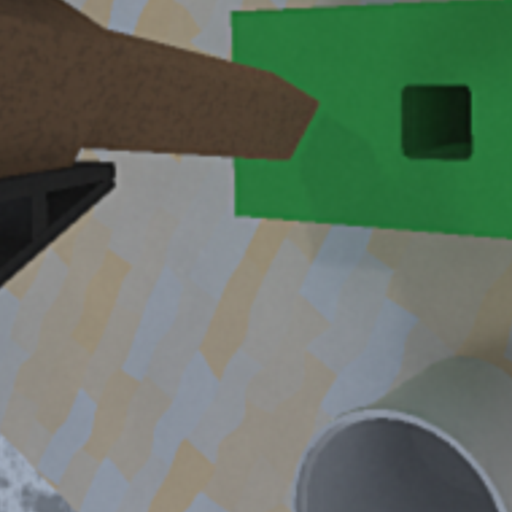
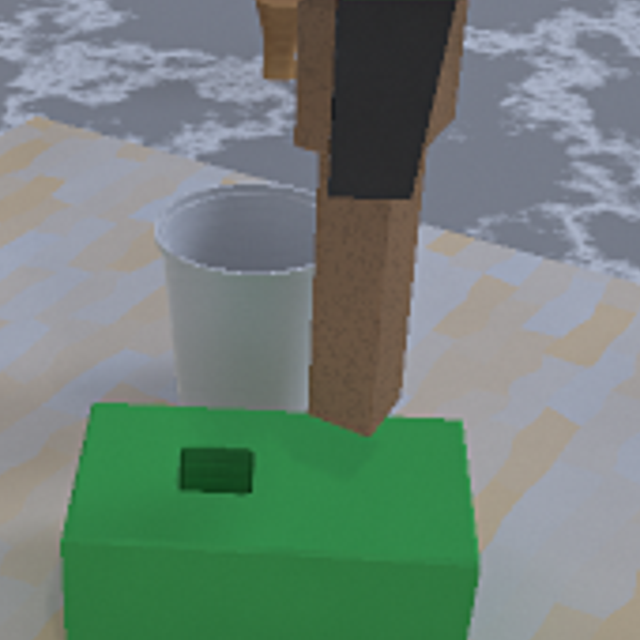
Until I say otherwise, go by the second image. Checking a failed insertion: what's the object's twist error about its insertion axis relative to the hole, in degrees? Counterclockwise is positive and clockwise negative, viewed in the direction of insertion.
-28°

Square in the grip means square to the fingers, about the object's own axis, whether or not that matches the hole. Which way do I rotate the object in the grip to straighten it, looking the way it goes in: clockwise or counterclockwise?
counterclockwise

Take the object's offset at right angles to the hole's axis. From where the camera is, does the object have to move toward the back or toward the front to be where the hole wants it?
back

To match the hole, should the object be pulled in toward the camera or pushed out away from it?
Pushed out

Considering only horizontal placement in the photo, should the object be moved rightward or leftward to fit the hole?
It should be moved leftward.

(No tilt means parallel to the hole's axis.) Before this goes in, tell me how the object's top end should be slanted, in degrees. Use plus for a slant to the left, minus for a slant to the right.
-2°

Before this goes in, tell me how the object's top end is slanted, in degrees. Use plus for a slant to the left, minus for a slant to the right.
+2°

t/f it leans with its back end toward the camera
true
